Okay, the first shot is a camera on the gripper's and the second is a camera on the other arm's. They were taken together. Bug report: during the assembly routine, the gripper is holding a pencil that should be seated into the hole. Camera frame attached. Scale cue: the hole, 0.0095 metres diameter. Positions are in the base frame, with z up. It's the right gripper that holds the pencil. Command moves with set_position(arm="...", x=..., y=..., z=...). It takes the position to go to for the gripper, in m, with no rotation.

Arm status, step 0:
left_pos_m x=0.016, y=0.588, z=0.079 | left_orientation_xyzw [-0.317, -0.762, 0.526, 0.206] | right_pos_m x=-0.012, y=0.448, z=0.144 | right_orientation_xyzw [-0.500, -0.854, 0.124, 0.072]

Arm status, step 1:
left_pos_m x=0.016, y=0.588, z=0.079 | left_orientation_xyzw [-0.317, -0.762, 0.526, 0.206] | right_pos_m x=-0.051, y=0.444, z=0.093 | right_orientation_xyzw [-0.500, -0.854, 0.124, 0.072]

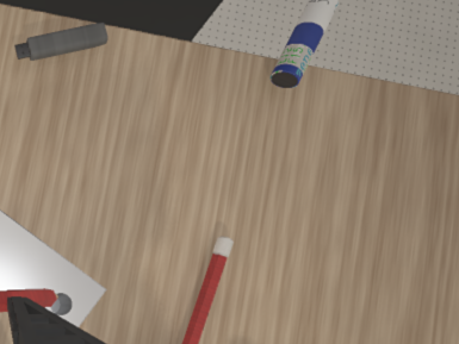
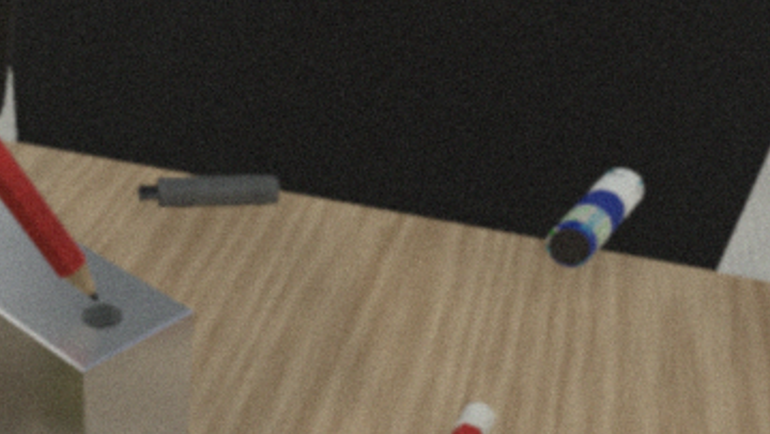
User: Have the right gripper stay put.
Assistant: set_position(arm="right", x=-0.051, y=0.444, z=0.093)
